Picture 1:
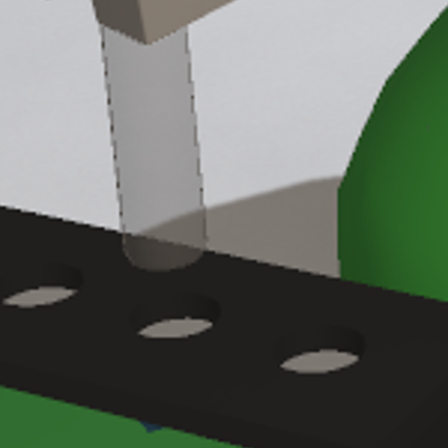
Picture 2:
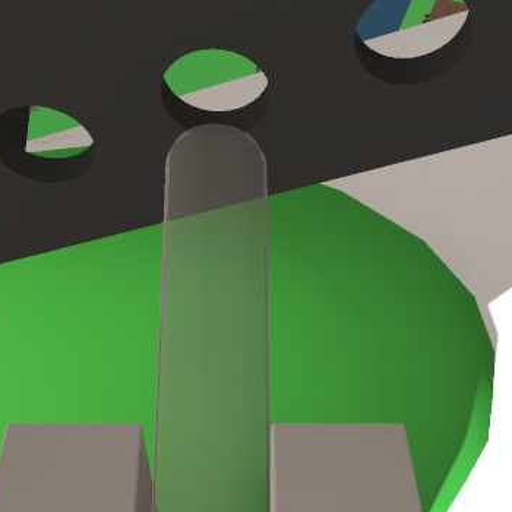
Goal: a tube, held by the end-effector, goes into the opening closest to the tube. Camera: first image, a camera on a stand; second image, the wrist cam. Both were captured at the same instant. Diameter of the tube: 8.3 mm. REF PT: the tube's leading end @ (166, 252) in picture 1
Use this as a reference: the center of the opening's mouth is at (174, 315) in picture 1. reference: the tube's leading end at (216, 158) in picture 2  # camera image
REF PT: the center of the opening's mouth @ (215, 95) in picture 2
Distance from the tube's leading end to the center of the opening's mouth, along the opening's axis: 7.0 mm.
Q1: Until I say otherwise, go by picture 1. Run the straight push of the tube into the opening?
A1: Yes. It's lined up and straight, so guide it straight in.
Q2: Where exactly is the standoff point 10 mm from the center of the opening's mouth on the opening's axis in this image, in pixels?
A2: (166, 225)
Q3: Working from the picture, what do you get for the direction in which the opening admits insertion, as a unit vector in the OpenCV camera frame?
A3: [0.04, 0.95, 0.32]
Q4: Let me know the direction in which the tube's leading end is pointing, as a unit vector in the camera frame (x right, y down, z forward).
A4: [0.04, 0.95, 0.32]
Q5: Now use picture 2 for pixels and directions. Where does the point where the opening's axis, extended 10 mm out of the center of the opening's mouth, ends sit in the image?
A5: (213, 189)
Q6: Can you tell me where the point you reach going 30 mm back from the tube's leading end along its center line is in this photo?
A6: (211, 491)
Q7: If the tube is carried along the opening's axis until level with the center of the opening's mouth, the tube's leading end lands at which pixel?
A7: (217, 93)
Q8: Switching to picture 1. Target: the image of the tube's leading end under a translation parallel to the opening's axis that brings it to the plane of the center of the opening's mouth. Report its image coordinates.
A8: (172, 315)
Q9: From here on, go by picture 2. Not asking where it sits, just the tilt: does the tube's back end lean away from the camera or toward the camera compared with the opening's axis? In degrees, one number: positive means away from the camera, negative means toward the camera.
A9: 0
